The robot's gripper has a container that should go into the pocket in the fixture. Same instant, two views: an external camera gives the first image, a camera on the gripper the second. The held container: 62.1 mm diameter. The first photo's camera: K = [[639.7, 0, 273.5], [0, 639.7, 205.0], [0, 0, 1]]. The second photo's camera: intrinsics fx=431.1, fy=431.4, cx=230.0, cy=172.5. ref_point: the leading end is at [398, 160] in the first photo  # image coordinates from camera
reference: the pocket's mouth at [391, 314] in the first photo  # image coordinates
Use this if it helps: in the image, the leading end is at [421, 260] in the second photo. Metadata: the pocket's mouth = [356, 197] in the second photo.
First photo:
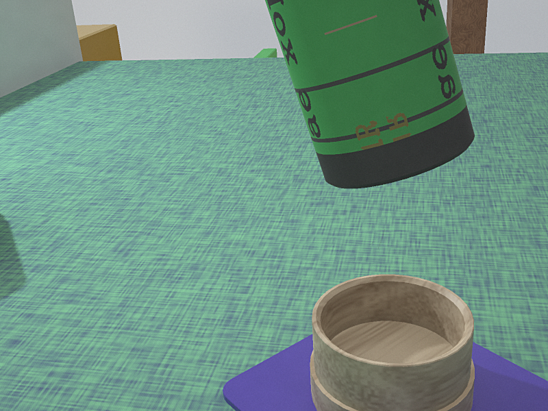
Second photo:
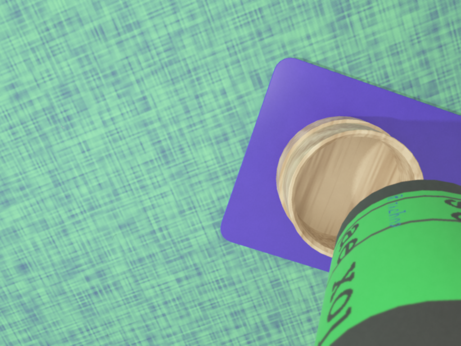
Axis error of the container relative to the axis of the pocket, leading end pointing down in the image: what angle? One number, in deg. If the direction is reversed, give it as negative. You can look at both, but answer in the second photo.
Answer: -1
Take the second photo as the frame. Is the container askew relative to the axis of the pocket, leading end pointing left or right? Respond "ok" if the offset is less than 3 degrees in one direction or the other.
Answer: Right
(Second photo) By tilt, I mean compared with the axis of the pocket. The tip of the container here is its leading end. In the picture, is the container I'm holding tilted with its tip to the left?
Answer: No
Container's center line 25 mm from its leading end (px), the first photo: [381, 102]
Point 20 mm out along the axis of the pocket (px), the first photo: [391, 277]
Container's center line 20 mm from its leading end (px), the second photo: [428, 287]
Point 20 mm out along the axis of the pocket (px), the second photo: [368, 210]
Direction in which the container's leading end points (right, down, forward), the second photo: [0.31, -0.25, 0.92]
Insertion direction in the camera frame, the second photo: [0.00, -0.24, 0.97]
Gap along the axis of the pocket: 76.1 mm
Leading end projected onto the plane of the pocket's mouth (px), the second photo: [360, 197]
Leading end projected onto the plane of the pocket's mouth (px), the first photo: [395, 315]
